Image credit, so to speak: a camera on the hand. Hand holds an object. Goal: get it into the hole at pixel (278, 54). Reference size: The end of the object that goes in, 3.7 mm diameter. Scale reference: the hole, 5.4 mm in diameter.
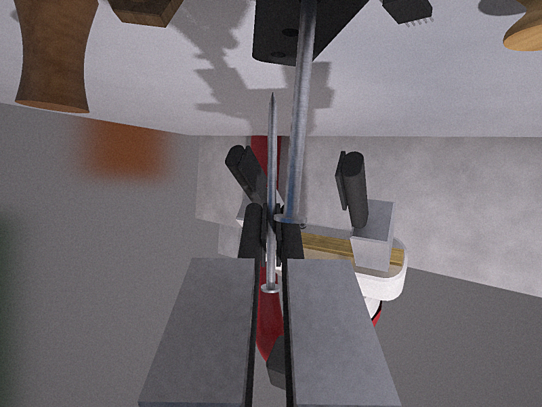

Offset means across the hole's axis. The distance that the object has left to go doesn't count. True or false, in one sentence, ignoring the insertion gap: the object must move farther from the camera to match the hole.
False, it must not move farther from the camera.

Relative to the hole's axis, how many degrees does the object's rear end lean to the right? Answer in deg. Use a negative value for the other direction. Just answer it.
4

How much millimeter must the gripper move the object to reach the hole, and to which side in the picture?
0.9 mm to the right

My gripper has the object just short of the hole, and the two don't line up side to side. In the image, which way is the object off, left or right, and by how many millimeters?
Left, 0.9 mm

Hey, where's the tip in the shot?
[272, 92]

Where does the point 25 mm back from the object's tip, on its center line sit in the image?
[272, 157]

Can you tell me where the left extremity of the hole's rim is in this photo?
[270, 54]

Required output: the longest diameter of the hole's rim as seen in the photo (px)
16

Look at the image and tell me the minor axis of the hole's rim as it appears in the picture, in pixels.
6

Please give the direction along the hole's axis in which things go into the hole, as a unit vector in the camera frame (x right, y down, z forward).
[0.08, -0.99, -0.10]

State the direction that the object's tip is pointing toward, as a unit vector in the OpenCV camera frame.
[0.01, -0.99, -0.10]

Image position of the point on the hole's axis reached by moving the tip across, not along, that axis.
[276, 84]

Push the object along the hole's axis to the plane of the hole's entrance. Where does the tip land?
[275, 66]
